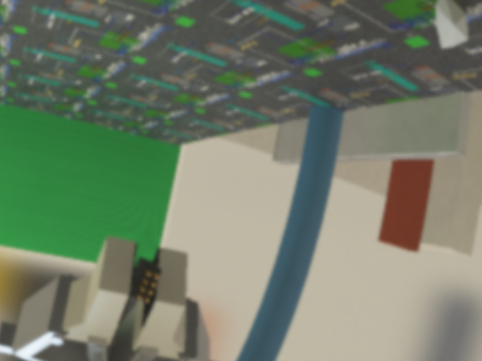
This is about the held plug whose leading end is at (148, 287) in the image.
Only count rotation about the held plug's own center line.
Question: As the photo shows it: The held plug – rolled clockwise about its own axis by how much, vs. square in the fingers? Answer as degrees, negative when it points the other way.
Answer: 9
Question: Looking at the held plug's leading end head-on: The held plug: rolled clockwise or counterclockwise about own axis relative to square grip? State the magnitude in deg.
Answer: 9° clockwise
